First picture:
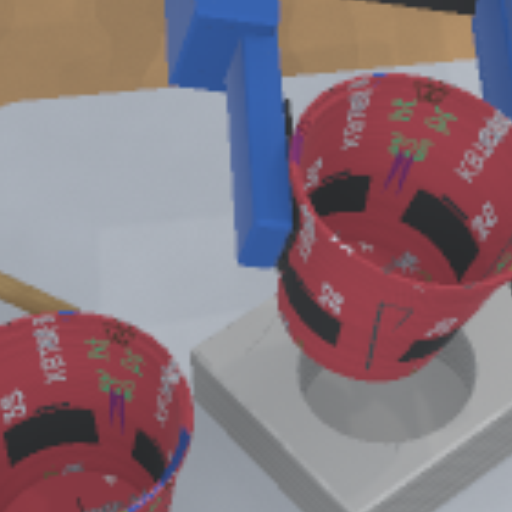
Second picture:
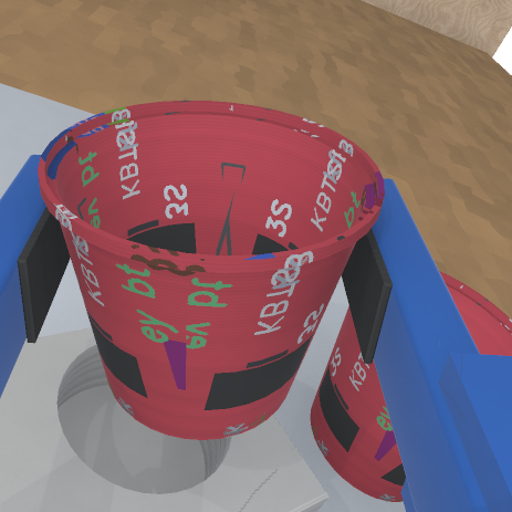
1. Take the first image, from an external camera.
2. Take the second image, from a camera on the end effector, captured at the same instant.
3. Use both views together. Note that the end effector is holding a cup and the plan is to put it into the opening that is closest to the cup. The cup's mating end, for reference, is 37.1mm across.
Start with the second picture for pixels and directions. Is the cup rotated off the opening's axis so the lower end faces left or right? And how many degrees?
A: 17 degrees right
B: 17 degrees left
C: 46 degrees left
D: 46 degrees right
A

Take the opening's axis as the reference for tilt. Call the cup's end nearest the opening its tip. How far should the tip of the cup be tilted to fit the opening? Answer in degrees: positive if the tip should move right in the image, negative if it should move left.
-17°

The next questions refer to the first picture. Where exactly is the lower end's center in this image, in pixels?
(361, 309)

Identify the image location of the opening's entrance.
(387, 368)

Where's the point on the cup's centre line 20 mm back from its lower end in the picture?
(388, 253)

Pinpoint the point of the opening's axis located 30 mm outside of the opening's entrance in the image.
(386, 283)

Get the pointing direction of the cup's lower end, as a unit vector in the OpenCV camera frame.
[-0.31, 0.65, 0.69]

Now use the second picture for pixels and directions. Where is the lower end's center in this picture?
(200, 361)

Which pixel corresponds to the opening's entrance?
(148, 406)

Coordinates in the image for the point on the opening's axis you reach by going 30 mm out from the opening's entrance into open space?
(193, 309)

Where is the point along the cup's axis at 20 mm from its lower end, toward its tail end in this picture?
(205, 282)

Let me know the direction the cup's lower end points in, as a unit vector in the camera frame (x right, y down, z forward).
[-0.07, 0.87, 0.49]

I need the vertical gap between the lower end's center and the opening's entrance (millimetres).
19.2

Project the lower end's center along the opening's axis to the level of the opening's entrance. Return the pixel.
(170, 420)

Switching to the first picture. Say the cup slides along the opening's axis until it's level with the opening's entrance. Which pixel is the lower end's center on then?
(362, 363)
